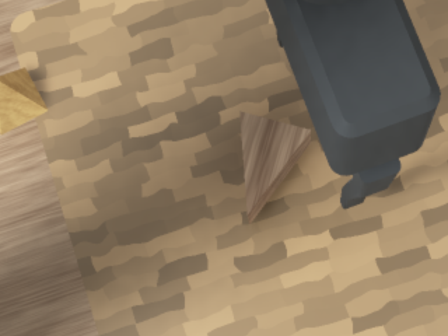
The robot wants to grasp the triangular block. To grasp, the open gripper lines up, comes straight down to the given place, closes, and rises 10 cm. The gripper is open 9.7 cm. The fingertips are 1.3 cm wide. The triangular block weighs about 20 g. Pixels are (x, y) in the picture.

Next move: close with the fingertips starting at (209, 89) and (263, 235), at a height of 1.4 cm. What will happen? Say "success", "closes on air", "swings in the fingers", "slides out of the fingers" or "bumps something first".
success
